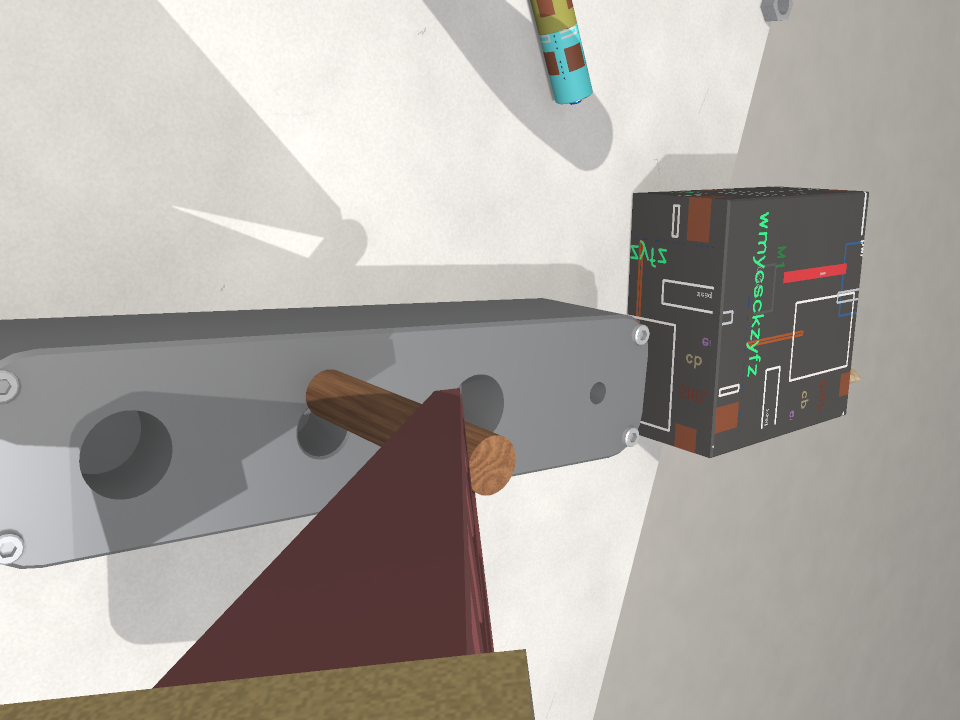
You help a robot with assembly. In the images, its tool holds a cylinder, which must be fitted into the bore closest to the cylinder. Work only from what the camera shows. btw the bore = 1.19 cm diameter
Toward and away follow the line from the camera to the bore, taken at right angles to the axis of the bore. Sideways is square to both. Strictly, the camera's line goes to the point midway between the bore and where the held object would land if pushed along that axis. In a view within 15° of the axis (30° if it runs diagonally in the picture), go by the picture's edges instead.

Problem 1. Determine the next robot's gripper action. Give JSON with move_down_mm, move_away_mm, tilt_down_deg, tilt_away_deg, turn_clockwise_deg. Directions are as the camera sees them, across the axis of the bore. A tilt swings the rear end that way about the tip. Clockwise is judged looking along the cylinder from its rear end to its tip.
{"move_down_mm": 6.9, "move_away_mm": 4.8, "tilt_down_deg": 0, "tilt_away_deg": 0, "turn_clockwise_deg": 0}
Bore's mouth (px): [324, 429]
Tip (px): [327, 393]
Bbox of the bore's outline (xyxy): [298, 401, 349, 456]
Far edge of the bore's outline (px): [346, 438]
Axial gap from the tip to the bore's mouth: 2.8 mm
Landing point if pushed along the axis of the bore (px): [321, 390]
